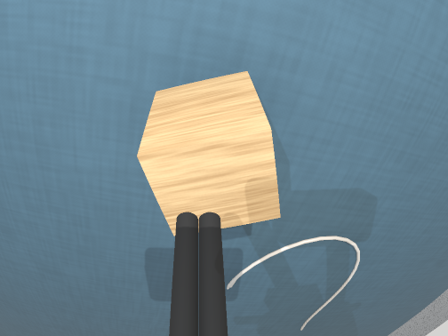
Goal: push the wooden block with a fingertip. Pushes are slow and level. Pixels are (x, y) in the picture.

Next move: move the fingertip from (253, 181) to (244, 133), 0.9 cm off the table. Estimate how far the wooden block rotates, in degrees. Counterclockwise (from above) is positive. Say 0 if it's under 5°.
24

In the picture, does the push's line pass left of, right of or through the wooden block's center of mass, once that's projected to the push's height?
Right of it

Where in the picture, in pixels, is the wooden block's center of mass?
(213, 148)

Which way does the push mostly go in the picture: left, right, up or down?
up
